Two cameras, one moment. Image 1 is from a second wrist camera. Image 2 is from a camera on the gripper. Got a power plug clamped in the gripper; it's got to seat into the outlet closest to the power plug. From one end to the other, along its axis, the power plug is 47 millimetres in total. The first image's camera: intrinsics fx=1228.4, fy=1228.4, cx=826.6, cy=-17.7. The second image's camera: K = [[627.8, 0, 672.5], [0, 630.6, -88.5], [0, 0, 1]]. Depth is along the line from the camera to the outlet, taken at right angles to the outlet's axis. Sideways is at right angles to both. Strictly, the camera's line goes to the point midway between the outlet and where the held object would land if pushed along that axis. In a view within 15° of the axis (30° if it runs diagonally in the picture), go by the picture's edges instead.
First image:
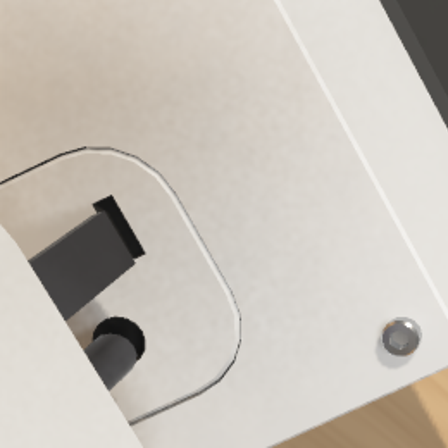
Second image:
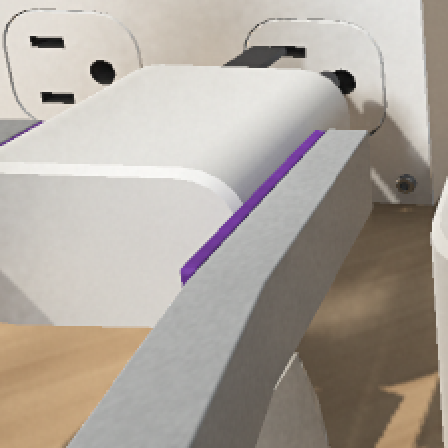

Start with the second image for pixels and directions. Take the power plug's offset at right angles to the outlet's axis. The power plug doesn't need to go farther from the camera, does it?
Yes, it does.

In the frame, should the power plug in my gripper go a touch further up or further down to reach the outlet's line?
down

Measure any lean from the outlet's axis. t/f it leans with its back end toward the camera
true

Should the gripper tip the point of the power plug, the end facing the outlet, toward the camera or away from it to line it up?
Toward the camera

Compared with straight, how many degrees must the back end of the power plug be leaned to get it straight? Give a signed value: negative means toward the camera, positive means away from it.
+3°

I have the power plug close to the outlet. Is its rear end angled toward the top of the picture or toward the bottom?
Bottom

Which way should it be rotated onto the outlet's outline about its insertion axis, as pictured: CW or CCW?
CCW

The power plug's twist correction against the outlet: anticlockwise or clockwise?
The twist correction is anticlockwise.
